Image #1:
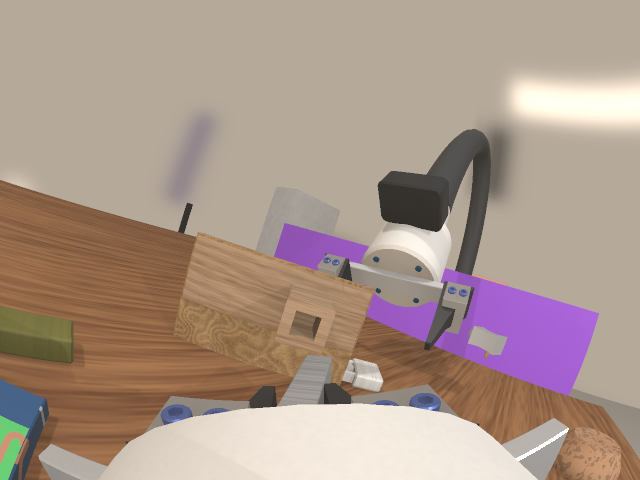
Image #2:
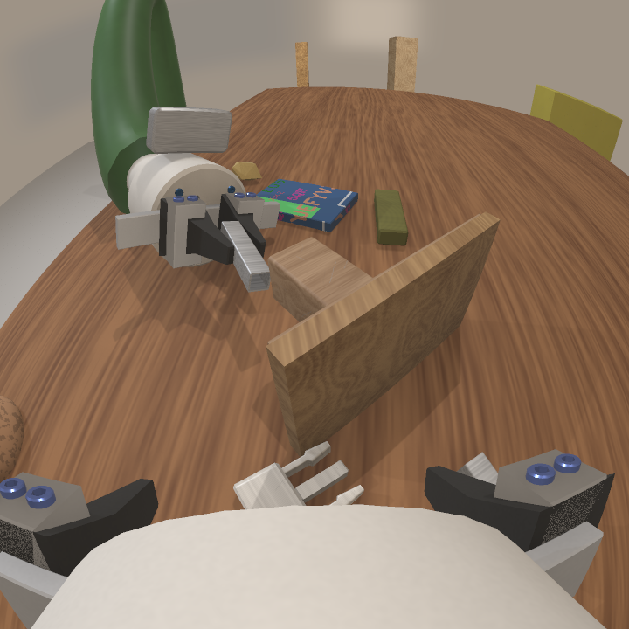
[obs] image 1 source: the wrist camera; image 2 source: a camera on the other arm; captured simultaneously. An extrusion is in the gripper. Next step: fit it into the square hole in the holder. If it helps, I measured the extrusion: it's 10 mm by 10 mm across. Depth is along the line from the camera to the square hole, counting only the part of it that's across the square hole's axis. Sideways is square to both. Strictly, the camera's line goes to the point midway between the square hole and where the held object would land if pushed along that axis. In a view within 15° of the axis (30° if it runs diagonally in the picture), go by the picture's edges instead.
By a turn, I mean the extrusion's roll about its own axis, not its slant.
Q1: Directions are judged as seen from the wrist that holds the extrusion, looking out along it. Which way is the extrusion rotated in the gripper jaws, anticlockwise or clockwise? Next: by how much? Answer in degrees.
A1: clockwise, 4°

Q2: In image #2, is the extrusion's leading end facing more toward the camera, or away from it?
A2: toward
